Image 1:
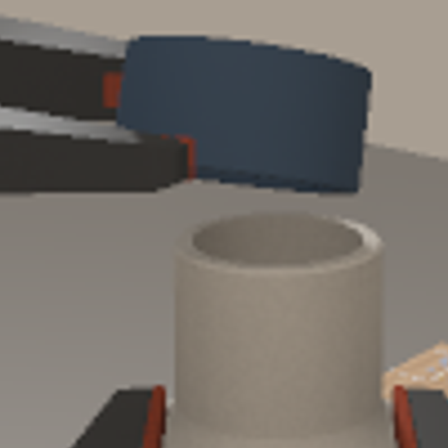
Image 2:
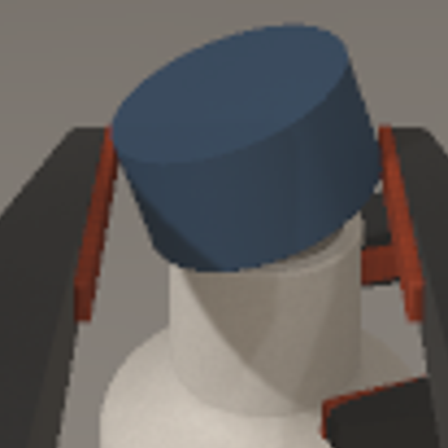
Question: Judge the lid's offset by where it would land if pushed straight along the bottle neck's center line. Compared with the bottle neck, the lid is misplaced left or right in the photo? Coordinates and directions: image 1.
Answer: Left
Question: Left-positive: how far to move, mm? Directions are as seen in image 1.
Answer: -4.9 mm
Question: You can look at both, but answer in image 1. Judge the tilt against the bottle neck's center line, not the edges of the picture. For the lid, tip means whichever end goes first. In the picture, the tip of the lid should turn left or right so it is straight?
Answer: right
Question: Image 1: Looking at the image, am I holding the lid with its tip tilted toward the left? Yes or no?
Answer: Yes
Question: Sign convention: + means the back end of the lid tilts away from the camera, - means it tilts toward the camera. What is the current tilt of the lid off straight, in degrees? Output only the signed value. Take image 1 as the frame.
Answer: +17
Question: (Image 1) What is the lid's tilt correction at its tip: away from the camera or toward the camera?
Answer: The tip needs 17° away from the camera.
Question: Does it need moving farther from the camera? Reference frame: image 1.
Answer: No.
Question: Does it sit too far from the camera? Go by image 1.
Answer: Yes.
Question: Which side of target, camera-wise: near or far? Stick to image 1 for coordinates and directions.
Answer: Far.
